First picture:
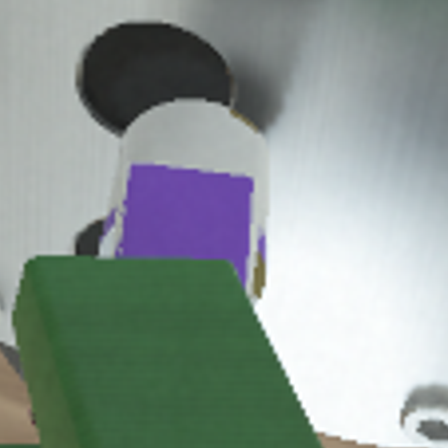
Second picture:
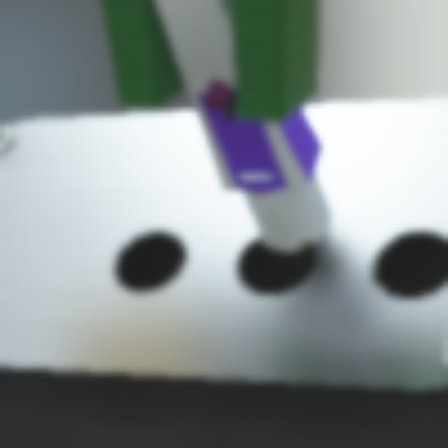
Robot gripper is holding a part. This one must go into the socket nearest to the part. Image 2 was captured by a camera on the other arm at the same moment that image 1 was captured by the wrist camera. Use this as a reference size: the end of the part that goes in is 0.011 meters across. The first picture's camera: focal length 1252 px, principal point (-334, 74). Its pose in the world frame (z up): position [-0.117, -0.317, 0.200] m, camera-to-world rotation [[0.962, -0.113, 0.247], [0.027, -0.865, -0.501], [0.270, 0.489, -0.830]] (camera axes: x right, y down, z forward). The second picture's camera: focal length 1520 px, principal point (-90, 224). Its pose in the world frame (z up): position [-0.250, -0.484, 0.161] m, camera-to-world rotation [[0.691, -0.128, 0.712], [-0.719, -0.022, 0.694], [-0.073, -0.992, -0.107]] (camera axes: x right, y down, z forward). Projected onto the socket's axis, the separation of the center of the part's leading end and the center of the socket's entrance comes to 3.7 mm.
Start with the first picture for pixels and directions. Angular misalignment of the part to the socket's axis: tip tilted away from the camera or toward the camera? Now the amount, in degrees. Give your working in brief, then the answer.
If it were straight, the part would be seen about 38° from end-on
It's seen about 34° from end-on
Its back end leans 38 - 34 = 4° toward the camera, so its tip points away from the camera
Answer: Away, 4°

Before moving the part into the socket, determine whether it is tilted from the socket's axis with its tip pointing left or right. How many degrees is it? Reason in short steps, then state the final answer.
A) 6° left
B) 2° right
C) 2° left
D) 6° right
Tip at (193, 155)
10 mm back along its center line: (184, 230)
If it were straight, that would be at (165, 233)
The difference has a component of 16.2 px right
At about 14.85 px/mm, that's 16.2 / 14.85 = 1.1 mm
Its back end leans asin(1.1 / 10) = 6° that way, so its tip points left
Answer: A

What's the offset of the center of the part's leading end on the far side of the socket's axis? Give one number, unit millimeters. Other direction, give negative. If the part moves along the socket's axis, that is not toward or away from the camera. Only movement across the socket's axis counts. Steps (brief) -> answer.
The first picture: tip at (193, 155), socket at (152, 86)
The second picture: tip at (297, 224), socket at (275, 261)
Let g be the gap along the axis, d the offset away from the first picture's camera, and s the offset to the right in the first picture
s ≈ 4.7 mm
In the first picture it looks 4.0 mm out along the axis: 0.58 g + 0.81 d - 0.03 s = 4.0
In the second picture it looks 3.6 mm out along the axis: 0.64 g - 0.53 d + 0.55 s = 3.6
Solving: g = 3.7 mm, d = 2.5 mm
Answer: 2.5

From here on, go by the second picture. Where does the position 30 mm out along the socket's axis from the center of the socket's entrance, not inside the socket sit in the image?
(212, 131)

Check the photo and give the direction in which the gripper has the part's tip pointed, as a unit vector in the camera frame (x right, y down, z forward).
[0.45, 0.69, 0.57]

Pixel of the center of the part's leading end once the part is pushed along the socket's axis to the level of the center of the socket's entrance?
(304, 239)

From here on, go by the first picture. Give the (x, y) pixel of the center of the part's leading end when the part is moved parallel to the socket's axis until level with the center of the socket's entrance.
(202, 129)
